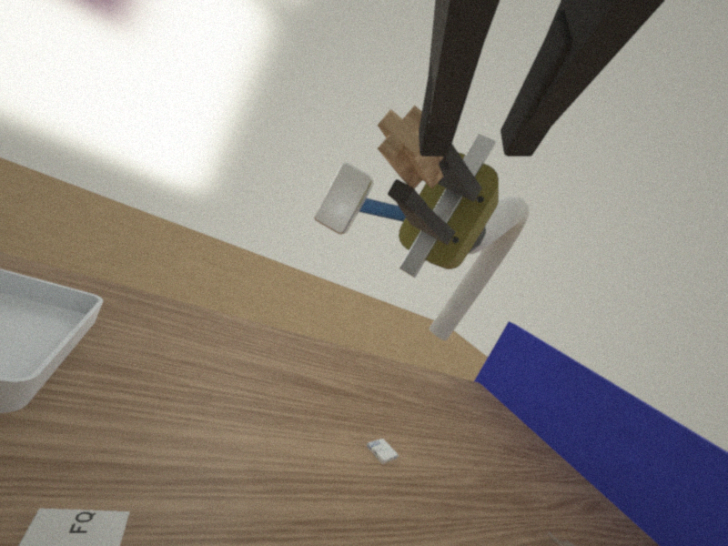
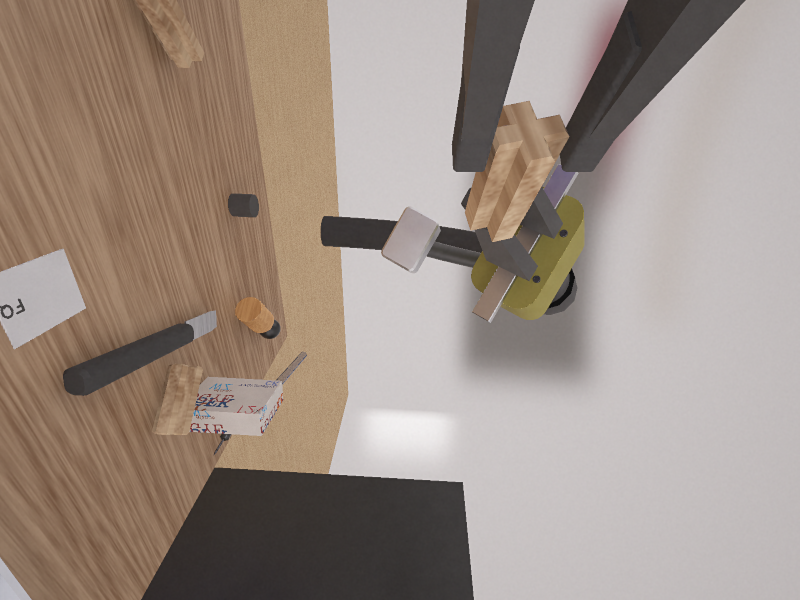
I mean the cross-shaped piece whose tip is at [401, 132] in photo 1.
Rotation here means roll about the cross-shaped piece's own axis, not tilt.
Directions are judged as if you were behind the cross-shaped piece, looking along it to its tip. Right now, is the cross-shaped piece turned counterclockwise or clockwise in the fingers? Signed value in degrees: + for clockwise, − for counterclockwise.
-13.6
